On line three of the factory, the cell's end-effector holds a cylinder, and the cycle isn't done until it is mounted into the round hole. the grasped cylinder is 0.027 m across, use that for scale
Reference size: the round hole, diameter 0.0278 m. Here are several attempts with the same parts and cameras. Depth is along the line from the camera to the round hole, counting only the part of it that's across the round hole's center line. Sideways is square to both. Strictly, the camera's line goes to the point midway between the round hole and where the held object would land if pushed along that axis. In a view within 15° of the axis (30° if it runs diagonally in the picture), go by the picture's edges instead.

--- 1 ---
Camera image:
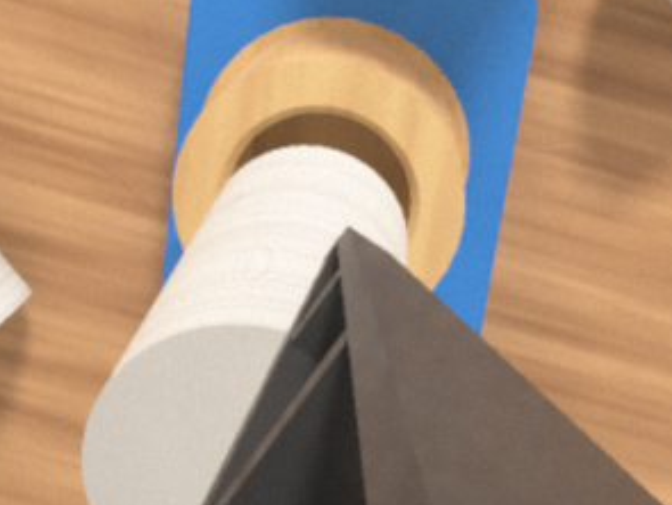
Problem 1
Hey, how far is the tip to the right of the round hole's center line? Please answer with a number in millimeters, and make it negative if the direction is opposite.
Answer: 0.0
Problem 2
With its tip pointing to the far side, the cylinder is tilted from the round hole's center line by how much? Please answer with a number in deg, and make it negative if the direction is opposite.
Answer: 0.0
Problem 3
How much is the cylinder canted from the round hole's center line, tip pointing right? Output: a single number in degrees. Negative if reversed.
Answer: 0.0
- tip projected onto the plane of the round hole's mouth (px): [318, 203]
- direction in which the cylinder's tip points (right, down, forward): [0.00, -0.26, 0.97]

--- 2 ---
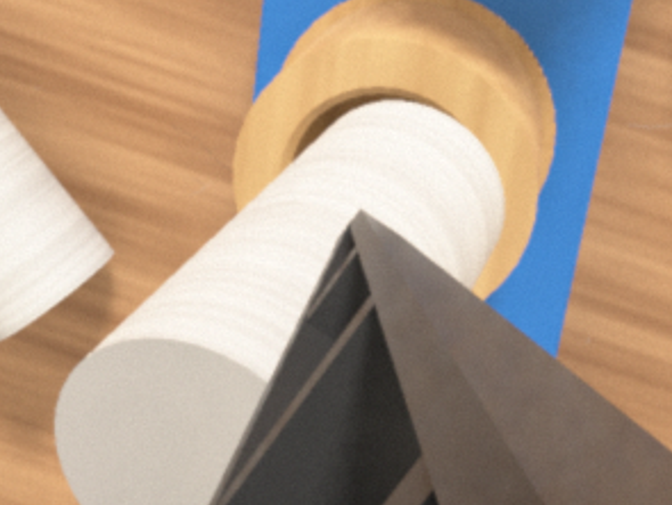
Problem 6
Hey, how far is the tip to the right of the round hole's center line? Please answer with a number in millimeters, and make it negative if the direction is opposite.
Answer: 3.2
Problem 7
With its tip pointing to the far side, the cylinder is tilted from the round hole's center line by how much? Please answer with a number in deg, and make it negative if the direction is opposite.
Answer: -8.1
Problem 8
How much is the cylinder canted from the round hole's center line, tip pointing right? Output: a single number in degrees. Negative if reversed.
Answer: 7.5
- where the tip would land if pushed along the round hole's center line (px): [416, 170]
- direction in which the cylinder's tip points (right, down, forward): [0.30, -0.38, 0.88]

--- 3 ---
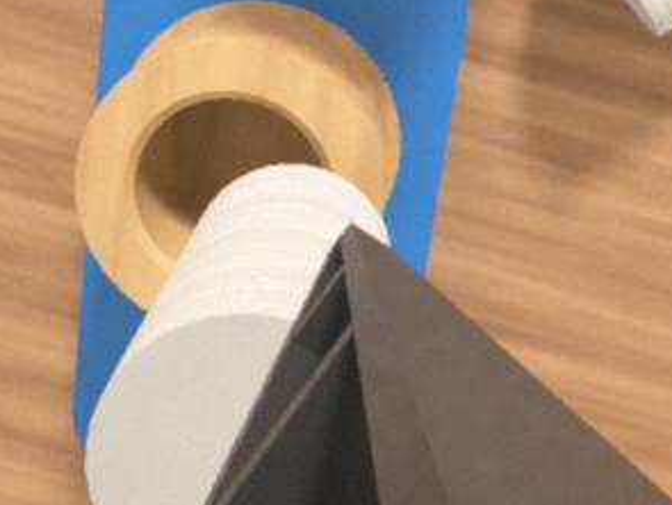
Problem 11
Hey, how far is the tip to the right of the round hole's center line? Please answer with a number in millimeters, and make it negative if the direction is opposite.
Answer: 11.6
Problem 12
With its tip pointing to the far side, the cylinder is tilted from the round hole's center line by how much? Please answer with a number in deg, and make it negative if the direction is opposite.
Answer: 4.1
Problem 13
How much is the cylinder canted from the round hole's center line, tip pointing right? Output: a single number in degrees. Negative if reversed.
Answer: -1.0
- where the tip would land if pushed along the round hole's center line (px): [299, 238]
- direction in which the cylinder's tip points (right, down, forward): [-0.05, -0.21, 0.98]

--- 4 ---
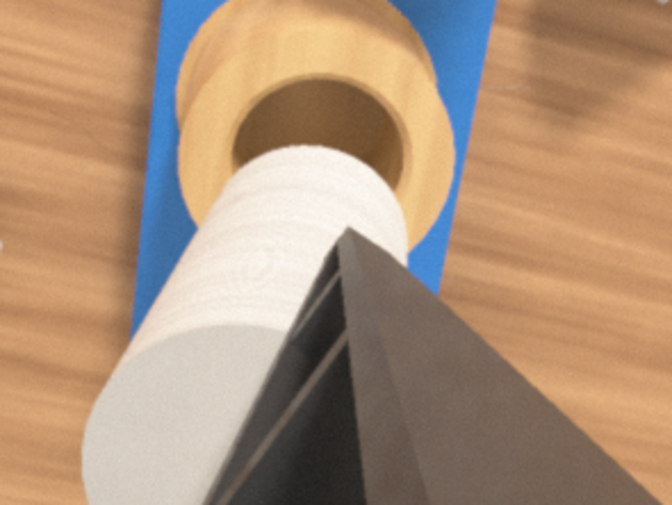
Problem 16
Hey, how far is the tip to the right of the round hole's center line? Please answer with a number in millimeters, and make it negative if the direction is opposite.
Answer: -3.3
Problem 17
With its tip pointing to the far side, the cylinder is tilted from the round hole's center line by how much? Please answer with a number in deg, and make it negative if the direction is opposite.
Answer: 7.3
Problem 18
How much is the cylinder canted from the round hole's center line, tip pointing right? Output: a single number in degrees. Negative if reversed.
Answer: 7.6
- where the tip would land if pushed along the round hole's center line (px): [298, 164]
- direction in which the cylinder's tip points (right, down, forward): [0.00, -0.26, 0.97]

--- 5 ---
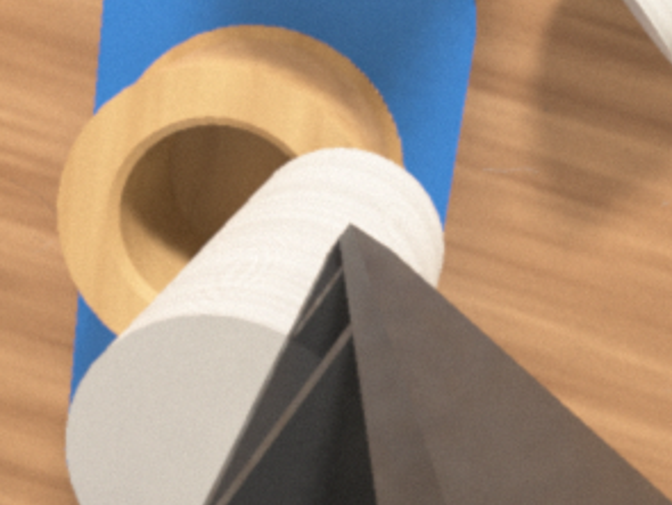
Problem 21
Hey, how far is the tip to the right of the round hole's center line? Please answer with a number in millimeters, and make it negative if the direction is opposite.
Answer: 16.5
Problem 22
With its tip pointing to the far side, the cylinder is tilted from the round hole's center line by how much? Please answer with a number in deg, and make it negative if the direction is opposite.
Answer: -2.8
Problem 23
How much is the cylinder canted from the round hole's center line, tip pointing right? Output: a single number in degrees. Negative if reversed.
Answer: 3.3
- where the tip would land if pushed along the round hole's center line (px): [345, 241]
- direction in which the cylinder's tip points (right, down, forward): [0.12, -0.24, 0.96]

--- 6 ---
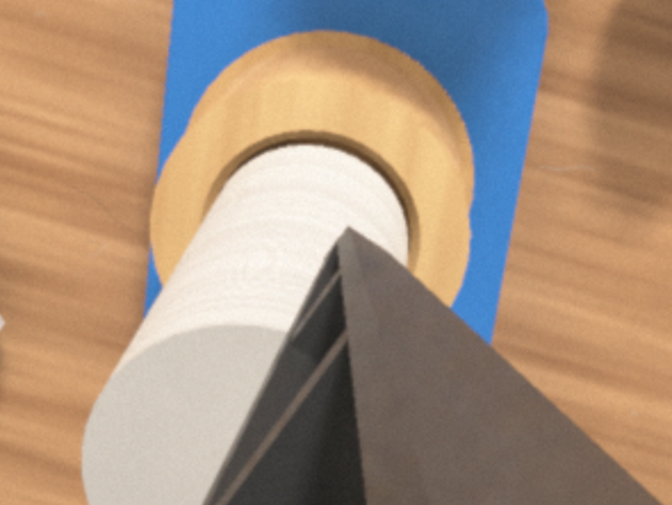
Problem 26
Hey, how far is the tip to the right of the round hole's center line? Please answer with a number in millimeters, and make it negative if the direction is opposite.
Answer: -0.1
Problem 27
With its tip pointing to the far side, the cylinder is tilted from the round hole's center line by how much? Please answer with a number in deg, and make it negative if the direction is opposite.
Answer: -0.1
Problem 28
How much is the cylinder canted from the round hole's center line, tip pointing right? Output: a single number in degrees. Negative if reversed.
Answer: 0.0
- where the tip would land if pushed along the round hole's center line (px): [309, 235]
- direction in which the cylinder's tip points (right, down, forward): [0.00, -0.26, 0.97]

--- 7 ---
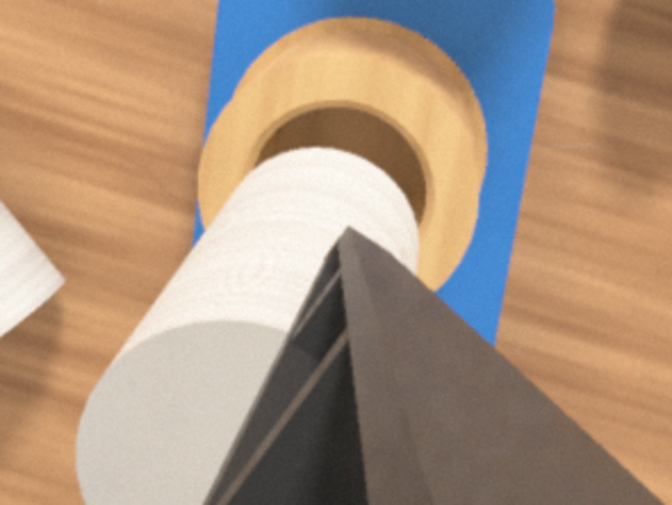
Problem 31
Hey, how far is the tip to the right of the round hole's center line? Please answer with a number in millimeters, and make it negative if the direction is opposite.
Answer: 0.1
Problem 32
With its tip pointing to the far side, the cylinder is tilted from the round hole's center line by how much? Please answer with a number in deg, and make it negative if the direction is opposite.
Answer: 0.0
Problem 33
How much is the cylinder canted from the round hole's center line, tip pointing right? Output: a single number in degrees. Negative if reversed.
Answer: 0.1
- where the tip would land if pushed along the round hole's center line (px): [338, 195]
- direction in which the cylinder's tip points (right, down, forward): [0.04, -0.25, 0.97]

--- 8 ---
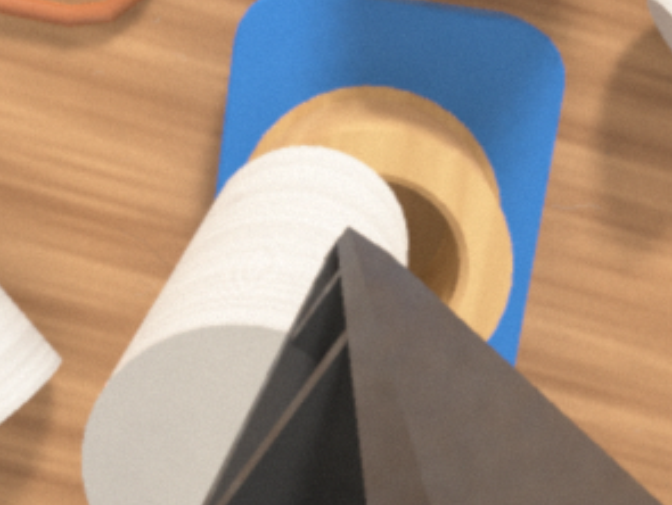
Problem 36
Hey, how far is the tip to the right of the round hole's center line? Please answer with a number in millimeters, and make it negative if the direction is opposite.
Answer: -9.4
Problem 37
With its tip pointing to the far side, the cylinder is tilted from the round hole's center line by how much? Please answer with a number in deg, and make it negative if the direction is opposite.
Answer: -2.8
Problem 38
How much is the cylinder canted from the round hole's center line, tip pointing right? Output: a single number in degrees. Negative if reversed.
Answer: 3.1
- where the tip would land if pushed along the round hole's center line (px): [312, 205]
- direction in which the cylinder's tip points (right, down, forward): [0.00, -0.26, 0.97]
